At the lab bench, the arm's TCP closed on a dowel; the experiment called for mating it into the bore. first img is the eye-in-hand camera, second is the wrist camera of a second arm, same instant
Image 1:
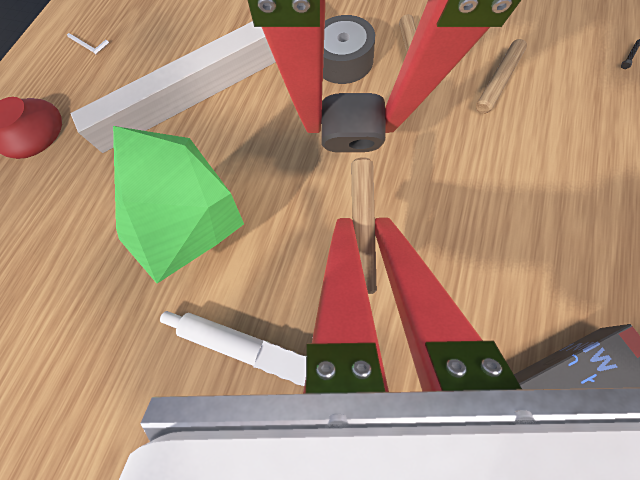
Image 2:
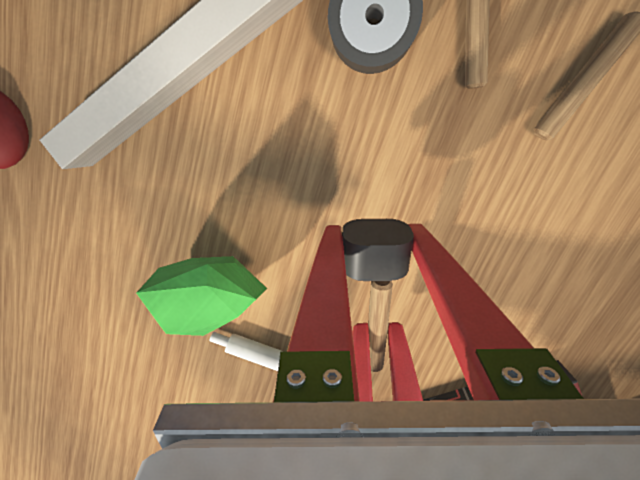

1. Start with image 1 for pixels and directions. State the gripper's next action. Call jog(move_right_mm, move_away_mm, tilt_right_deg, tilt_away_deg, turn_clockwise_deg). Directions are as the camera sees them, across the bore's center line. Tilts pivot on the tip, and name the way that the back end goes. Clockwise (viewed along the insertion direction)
jog(0.0, -0.1, 0, 0, 0)
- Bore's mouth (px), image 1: (361, 144)
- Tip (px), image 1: (361, 160)
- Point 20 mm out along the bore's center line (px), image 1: (362, 189)
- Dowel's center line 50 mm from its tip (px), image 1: (364, 275)
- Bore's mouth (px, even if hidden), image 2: (383, 268)
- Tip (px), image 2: (382, 281)
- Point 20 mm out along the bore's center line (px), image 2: (379, 303)
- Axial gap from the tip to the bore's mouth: 7.0 mm
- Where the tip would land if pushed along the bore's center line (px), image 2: (383, 268)
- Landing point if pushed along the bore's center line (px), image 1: (361, 144)
